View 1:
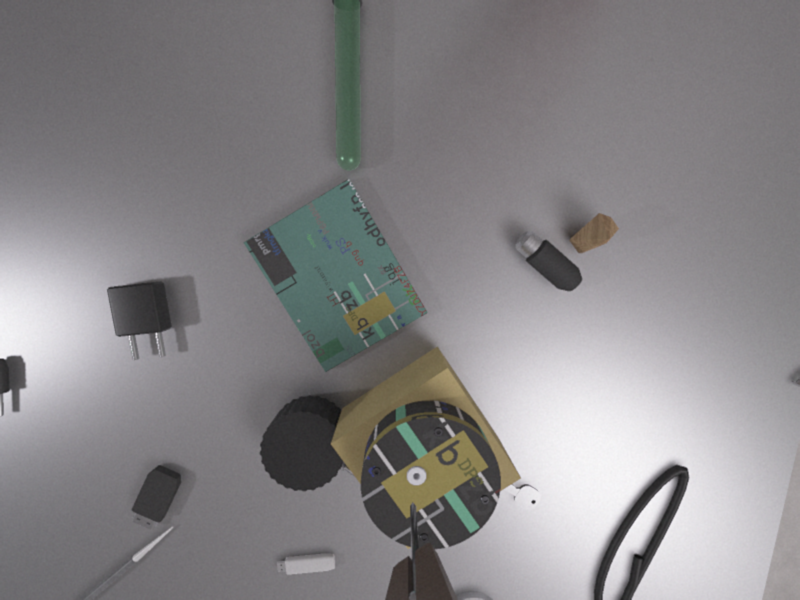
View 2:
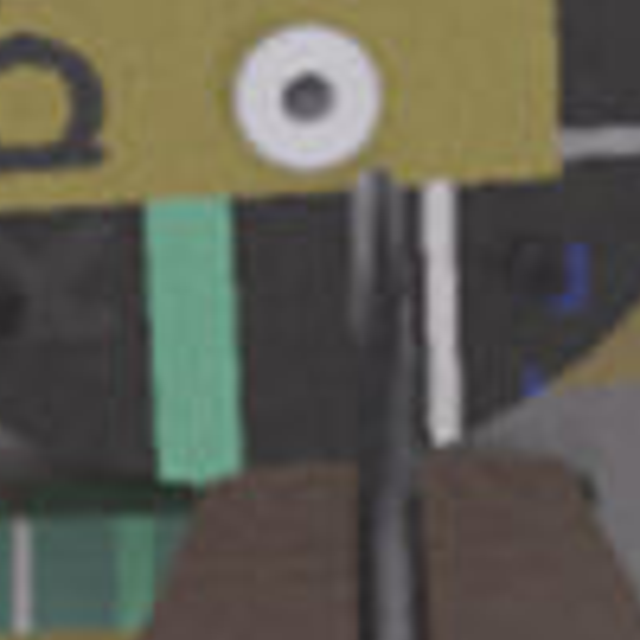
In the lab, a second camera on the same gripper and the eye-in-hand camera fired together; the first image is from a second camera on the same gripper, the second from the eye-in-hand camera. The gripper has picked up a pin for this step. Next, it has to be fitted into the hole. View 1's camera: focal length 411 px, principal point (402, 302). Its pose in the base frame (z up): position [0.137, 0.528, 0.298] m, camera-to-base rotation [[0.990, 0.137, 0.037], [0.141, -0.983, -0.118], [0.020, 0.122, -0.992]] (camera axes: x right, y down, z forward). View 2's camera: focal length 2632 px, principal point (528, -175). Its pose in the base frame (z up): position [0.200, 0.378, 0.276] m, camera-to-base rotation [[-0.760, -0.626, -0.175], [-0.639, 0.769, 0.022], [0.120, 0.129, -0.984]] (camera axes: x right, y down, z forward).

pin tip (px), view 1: (412, 502)
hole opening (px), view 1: (416, 476)
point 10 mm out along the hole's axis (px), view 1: (417, 486)
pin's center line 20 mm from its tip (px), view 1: (413, 524)
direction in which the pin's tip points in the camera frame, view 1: [0.00, 0.00, 1.00]
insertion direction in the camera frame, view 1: [-0.02, -0.12, 0.99]
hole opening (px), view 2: (307, 101)
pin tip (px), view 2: (374, 166)
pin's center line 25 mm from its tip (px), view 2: (381, 326)
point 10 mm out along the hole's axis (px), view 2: (313, 134)
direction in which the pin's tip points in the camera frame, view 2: [-0.07, -0.24, 0.97]
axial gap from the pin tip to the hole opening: 20.3 mm
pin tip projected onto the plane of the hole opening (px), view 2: (357, 95)
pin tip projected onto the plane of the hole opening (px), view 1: (411, 480)

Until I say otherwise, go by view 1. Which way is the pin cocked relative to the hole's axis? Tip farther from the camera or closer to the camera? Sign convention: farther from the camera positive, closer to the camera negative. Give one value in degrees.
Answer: 7

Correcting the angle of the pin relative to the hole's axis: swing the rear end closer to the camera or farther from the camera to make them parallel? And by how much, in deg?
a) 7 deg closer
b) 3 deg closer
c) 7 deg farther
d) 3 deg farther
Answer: c

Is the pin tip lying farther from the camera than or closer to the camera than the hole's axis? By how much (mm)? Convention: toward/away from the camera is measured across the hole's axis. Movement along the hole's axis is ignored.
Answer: 1.9 mm farther

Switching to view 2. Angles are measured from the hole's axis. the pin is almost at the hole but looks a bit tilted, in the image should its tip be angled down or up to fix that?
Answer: its tip should be angled down.

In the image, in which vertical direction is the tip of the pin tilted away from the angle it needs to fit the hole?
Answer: Up

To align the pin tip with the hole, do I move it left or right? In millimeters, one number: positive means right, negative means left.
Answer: -3.7

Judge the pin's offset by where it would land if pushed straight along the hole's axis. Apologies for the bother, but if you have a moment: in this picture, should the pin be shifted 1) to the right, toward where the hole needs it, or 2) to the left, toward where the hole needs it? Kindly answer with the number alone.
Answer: 2
